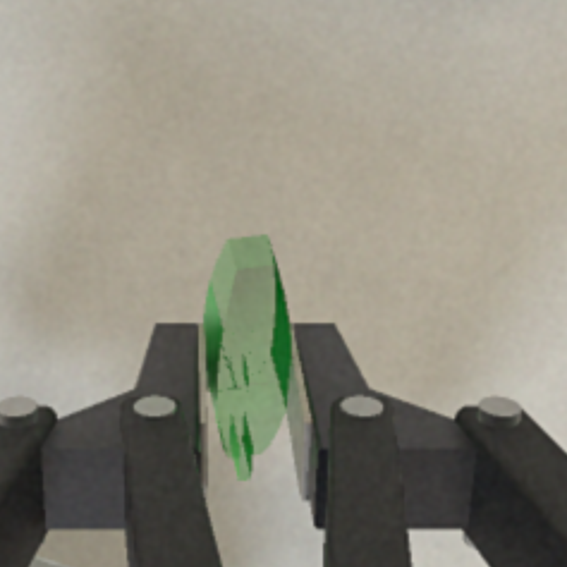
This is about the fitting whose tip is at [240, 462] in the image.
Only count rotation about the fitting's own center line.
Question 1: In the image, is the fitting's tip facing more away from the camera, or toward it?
Away

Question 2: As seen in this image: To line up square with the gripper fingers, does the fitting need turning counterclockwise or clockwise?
Clockwise
